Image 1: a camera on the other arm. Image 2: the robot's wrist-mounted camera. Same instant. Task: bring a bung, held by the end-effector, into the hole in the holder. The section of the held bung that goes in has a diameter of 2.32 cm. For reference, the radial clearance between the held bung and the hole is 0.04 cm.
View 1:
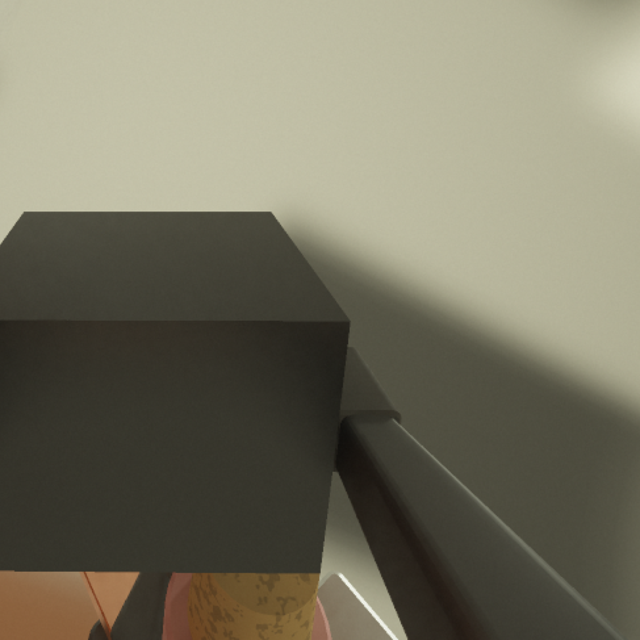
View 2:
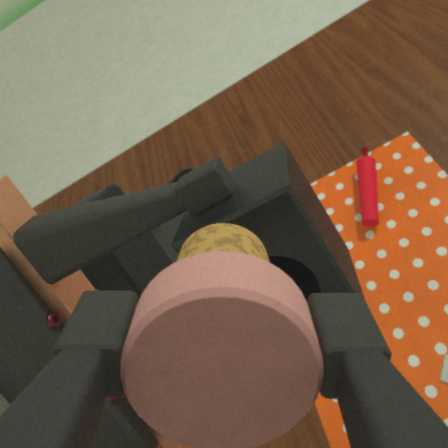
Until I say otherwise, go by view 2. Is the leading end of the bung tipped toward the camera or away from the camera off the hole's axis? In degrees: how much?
away, 1.0 deg

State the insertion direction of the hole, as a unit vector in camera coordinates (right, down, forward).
[0.10, -0.30, 0.95]

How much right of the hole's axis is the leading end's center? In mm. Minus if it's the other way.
-14.2

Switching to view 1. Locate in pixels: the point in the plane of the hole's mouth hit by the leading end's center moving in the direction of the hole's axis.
(265, 471)

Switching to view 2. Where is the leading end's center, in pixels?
(223, 264)

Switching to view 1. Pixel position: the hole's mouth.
(131, 464)

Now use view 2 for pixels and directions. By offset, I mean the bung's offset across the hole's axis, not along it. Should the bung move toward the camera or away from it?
away

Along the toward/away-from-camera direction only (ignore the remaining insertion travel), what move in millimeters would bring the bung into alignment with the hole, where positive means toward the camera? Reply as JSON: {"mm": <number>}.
{"mm": -18.7}

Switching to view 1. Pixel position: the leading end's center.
(259, 545)

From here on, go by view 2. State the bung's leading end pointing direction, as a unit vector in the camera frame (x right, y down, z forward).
[0.00, -0.29, 0.96]

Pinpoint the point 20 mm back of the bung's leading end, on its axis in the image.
(222, 322)

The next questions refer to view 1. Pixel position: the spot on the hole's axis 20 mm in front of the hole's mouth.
(131, 550)

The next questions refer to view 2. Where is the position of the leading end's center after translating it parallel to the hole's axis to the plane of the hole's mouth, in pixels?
(229, 229)

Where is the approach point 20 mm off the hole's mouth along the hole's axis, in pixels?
(278, 346)

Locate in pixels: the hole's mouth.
(277, 293)
